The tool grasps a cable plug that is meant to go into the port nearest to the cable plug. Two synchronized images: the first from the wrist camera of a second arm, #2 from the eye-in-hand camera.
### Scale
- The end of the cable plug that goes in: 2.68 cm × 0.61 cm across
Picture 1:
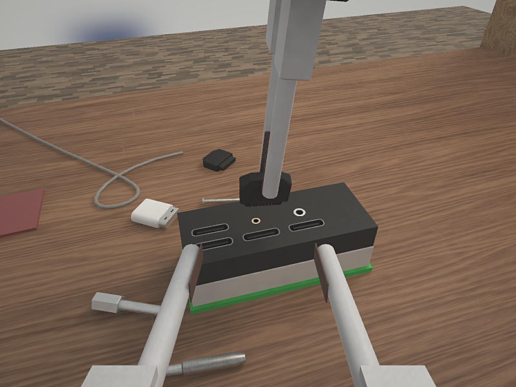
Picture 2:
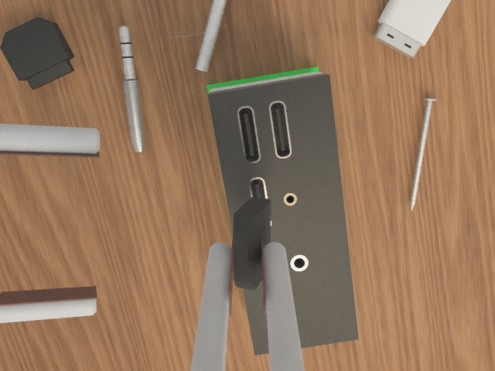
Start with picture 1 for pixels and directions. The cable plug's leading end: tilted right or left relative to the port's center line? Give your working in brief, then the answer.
Leading end at [263, 202]
10 mm back along its center line: [263, 194]
If it were straight, that would be at [262, 191]
The difference has a component of 0.9 px right
At about 1.46 px/mm, that's 0.9 / 1.46 = 0.6 mm
Its tail end leans asin(0.6 / 10) = 3° that way, so its leading end points left
Final answer: left
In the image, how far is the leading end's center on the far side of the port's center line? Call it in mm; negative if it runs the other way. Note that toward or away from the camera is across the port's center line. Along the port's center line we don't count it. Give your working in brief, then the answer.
Picture 1: leading end at [263, 202], port at [261, 234]
Picture 2: leading end at [264, 227], port at [260, 204]
Let g be the gap along the axis, d the offset away from picture 1's camera, and s the offset to the right in picture 1
s ≈ 1.4 mm
In picture 1 it looks 22.6 mm out along the axis: 0.71 g + 0.7 d = 22.6
In picture 2 it looks 0.0 mm across the axis (right is positive): 0.96 d - 0.28 s = 0.0
Solving: g = 31.4 mm, d = 0.4 mm
Final answer: +0.4
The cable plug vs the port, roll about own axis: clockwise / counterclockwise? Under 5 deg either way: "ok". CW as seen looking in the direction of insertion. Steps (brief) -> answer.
Across its leading end, its midline runs from [244, 203] to [281, 201]
Matched to the port, that would run from [244, 206] to [281, 198]
So it's rolled about 9° clockwise
Final answer: clockwise
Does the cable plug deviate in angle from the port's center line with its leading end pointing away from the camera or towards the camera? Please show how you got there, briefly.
Leading end at [263, 202]
10 mm back along its center line: [263, 194]
If it were straight, that would be at [262, 191]
The difference has a component of 3.1 px towards the camera
At about 0.9 px/mm, that's 3.1 / 0.9 = 3.4 mm
Its tail end leans asin(3.4 / 10) = 20° that way, so its leading end points away from the camera
Final answer: away
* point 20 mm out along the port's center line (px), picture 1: [261, 214]
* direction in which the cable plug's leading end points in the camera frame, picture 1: [-0.05, 0.51, 0.86]
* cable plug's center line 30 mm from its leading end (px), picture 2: [242, 255]
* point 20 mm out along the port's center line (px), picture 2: [262, 216]
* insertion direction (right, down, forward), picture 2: [-0.03, -0.26, 0.97]
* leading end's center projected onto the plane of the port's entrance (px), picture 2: [260, 206]
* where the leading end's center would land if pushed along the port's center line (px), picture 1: [263, 234]
